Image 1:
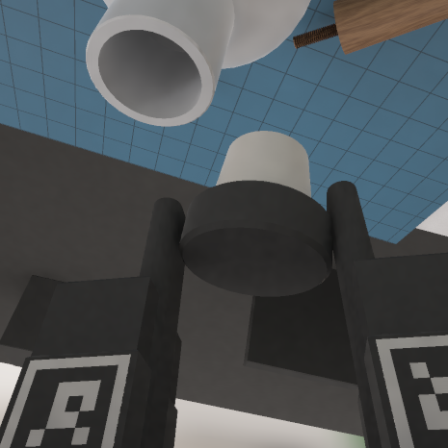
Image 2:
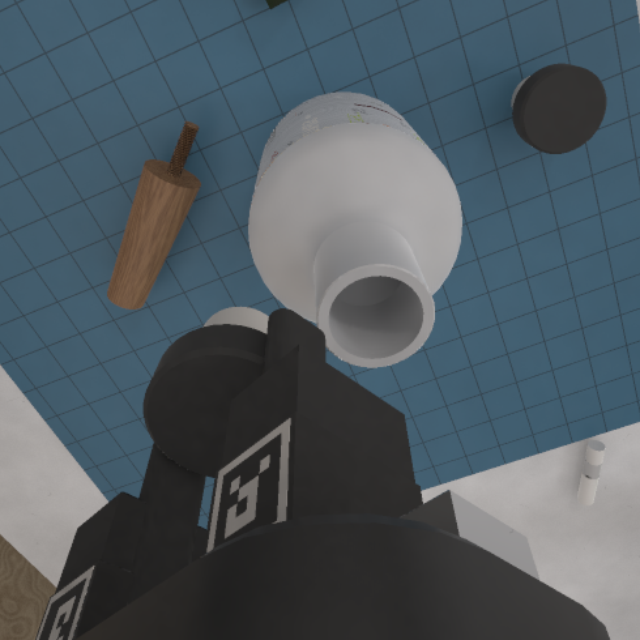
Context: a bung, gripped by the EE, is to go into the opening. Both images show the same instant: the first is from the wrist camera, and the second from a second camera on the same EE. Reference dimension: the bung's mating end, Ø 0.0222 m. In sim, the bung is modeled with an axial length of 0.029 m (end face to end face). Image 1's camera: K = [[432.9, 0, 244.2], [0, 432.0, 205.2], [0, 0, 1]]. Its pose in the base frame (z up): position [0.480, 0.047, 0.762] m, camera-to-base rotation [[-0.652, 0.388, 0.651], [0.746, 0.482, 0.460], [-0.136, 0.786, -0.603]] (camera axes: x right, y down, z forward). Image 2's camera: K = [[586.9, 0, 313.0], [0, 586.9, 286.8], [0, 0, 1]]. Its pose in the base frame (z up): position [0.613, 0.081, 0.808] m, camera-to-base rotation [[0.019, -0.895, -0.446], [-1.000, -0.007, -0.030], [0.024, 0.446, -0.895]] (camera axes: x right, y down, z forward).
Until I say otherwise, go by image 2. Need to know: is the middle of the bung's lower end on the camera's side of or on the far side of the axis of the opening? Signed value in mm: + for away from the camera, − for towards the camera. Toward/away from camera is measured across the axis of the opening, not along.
2.9
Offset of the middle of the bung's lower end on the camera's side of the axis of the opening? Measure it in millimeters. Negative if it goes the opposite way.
-2.9
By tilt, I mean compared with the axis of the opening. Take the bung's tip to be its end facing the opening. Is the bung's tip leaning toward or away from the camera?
It's leaning away from the camera.
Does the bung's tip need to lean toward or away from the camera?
It needs to lean toward the camera.
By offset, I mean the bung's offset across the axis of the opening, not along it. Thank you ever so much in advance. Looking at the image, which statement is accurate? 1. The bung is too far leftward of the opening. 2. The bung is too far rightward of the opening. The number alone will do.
1
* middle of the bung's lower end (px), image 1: (267, 160)
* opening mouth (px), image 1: (150, 78)
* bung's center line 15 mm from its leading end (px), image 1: (260, 211)
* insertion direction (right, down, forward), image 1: [0.14, -0.79, 0.60]
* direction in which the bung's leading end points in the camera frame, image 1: [0.13, -0.81, 0.57]
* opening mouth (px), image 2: (376, 318)
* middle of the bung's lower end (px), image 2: (241, 343)
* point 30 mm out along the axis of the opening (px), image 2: (394, 395)
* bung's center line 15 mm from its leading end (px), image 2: (233, 379)
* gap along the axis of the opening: 4.2 mm
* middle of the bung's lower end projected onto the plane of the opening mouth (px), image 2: (243, 334)
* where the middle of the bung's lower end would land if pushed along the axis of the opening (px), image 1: (269, 147)
